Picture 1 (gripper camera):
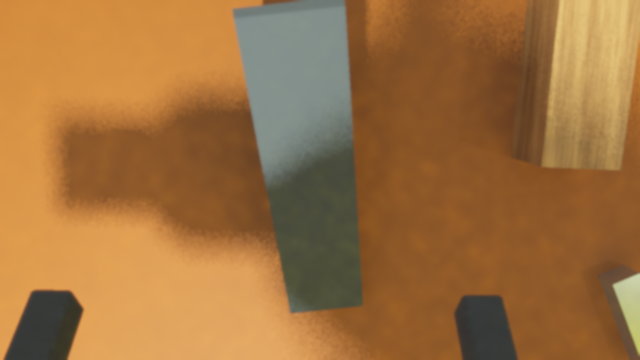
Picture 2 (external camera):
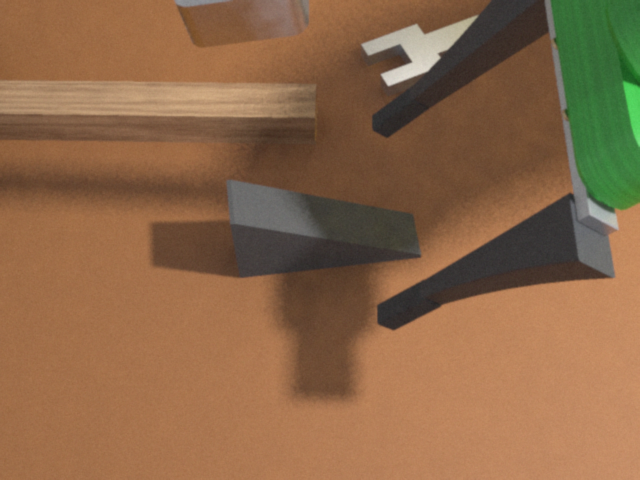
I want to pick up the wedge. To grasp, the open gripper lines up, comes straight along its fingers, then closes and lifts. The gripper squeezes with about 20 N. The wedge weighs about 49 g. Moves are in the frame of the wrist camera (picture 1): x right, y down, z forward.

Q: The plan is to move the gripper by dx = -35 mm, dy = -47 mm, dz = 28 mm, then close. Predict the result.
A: A finger hits the wedge on the way in.

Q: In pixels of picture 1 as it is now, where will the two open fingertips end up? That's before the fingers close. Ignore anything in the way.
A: (4, 119) and (314, 124)

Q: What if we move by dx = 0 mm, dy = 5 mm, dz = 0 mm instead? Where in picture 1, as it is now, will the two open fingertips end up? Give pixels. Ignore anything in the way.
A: (79, 322) and (457, 326)

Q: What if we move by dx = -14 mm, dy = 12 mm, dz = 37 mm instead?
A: (90, 310) and (382, 313)

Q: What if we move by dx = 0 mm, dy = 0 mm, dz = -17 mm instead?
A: (40, 319) and (479, 324)
